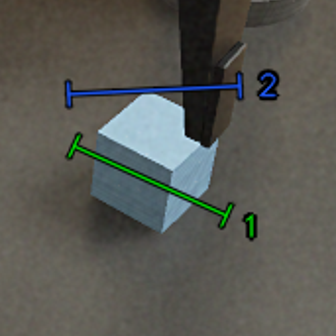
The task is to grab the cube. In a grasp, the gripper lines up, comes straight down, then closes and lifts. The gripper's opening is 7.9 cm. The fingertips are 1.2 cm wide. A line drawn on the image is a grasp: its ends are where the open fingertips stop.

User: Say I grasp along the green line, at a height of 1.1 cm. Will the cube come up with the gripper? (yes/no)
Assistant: yes
